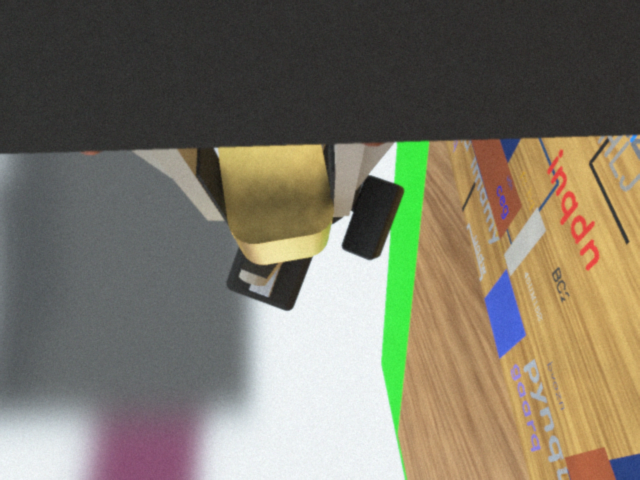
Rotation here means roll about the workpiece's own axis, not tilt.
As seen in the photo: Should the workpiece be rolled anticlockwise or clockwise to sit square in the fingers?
clockwise
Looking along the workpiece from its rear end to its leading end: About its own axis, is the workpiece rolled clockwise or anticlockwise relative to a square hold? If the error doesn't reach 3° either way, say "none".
anticlockwise
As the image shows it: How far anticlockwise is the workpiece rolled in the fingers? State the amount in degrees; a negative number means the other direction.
9
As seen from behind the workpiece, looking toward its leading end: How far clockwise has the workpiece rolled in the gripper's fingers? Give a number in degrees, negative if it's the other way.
-9
